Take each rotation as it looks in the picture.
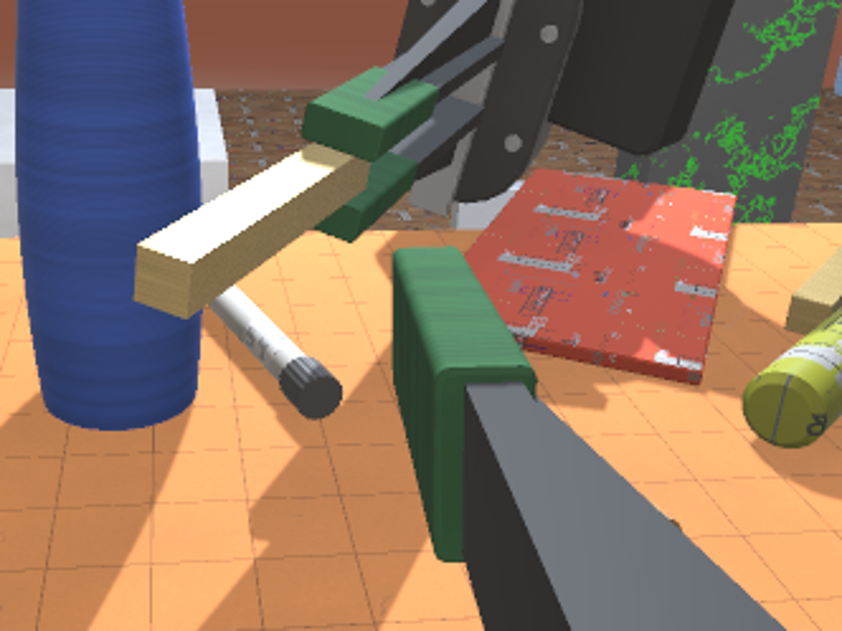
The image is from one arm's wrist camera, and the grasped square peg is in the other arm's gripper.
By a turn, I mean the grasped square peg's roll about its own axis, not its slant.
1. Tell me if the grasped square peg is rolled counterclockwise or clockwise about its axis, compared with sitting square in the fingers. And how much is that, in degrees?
Counterclockwise, 5°
